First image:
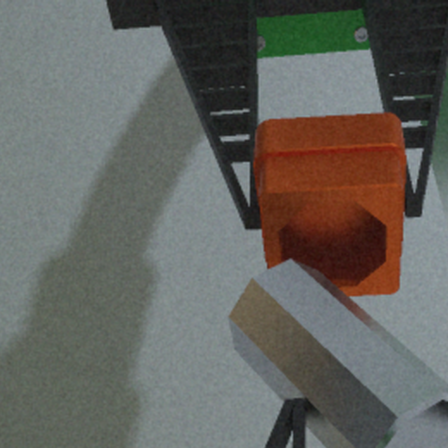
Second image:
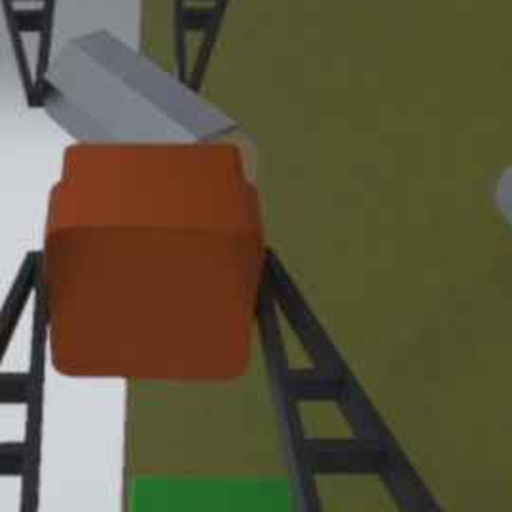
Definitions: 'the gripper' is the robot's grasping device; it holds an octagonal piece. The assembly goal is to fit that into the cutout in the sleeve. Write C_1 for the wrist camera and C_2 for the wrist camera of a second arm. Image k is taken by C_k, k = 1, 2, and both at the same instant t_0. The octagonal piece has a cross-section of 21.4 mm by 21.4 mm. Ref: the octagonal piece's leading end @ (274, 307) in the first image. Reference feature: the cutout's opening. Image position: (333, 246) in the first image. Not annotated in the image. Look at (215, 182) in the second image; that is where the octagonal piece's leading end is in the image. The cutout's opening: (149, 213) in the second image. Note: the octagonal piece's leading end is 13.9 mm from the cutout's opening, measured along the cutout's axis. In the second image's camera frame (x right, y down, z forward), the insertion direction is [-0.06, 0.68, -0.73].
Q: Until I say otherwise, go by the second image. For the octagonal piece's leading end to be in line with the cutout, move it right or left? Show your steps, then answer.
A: Leading end at (215, 182), cutout at (149, 213)
Gap along the axis ≈ 13.9 mm
Pushed straight in, it lands at (220, 230)
Its miss has a component of 70.3 px right
Scale that way ≈ 5.9 px/mm
Offset = 70.3 / 5.9 = 11.9 mm
So: left
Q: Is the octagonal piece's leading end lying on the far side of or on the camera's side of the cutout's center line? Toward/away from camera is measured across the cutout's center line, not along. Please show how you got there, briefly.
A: The second image: leading end at (215, 182), cutout at (149, 213)
The first image: leading end at (274, 307), cutout at (333, 246)
Let g be the gap along the axis, d the offset away from the second image's camera, and s the offset to the right in the second image
s ≈ 11.9 mm
In the second image it looks 5.3 mm out along the axis: 0.6 g - 0.8 d + 0.05 s = 5.3
In the first image it looks 11.3 mm out along the axis: 0.62 g + 0.78 d - 0.08 s = 11.3
Solving: g = 14.0 mm, d = 4.6 mm
So: far side
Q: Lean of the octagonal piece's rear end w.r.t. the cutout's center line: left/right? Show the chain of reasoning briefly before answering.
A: Leading end at (215, 182)
30 mm back along its center line: (124, 110)
If it were straight, that would be at (206, 99)
The difference has a component of 82.1 px left
At about 4.88 px/mm, that's 82.1 / 4.88 = 16.8 mm
Its rear end leans asin(16.8 / 30) = 34° that way, so its leading end points right
So: left
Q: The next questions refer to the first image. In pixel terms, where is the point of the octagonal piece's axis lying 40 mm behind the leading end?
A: (399, 429)
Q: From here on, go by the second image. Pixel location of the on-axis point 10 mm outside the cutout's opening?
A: (148, 179)
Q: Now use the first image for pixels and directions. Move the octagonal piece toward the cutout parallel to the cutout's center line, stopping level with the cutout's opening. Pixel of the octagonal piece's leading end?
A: (275, 262)
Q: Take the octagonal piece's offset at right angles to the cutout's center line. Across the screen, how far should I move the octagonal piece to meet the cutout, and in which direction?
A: 12.1 mm to the right
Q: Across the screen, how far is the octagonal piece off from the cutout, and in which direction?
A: 12.1 mm to the left
